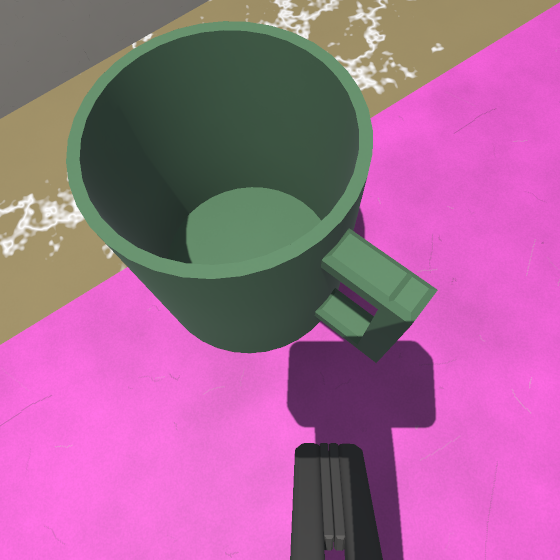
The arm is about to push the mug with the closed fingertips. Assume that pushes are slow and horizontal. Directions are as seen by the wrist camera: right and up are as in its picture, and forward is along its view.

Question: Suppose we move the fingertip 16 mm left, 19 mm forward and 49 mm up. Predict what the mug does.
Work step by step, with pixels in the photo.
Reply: The push goes from [328, 449] to [266, 256].
In the photo, it goes mostly up.
The center of mass is at [253, 234]. Projected to the push's height, it's at [246, 196].
The push's line passes through the center of mass.
Pushing up, through the center of mass, slides it with almost no turn.
Answer: It slides along with almost no turn.
